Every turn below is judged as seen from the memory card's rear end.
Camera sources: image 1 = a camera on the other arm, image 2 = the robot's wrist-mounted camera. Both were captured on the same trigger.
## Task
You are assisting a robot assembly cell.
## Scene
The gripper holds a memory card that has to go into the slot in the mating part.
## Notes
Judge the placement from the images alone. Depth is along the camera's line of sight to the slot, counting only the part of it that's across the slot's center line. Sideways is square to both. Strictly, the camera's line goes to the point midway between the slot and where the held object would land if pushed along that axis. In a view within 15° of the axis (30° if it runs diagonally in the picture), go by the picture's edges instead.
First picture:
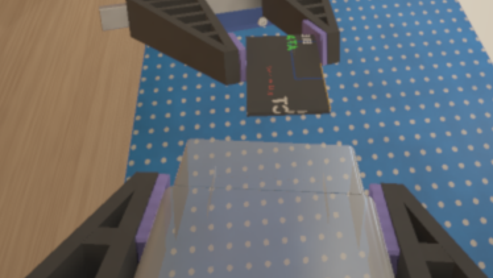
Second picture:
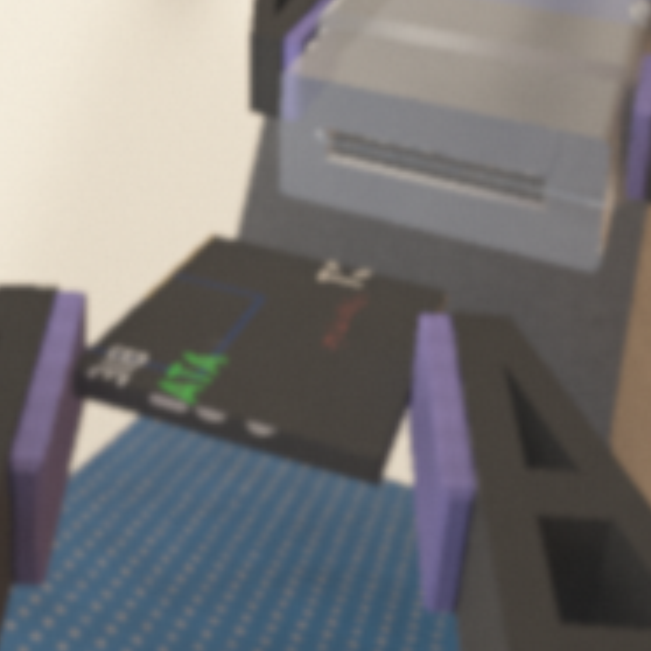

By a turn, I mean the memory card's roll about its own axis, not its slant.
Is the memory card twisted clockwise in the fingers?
Yes

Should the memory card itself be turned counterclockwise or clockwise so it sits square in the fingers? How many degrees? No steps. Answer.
Counterclockwise, 4.0 degrees
